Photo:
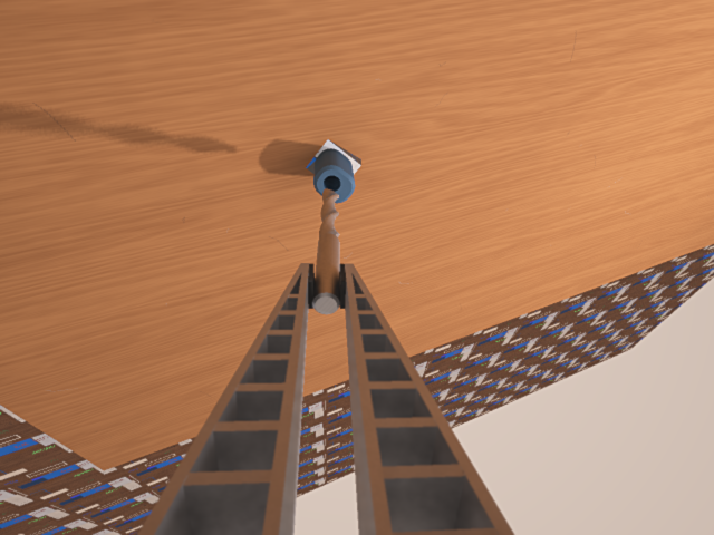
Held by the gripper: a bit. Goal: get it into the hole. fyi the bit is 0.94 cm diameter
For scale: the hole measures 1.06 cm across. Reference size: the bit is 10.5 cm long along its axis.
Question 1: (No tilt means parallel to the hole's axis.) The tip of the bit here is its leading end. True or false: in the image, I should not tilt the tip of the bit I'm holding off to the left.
False
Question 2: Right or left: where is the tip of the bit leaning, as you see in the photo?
right
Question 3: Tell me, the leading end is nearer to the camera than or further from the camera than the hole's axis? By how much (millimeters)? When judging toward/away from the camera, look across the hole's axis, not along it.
nearer, 1 mm
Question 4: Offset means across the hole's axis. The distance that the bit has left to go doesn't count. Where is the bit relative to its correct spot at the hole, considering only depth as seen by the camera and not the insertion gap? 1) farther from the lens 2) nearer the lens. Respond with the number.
2
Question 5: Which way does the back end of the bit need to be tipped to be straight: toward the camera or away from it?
The back end needs to be tipped away from the camera.
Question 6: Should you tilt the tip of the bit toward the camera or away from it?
toward
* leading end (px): x=331, y=193
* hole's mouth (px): x=332, y=183
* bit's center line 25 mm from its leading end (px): x=330, y=211
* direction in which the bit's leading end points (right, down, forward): [-0.04, -0.52, 0.85]
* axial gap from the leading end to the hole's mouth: 17 mm
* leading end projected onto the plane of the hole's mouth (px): x=330, y=181
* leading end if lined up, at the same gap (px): x=332, y=195
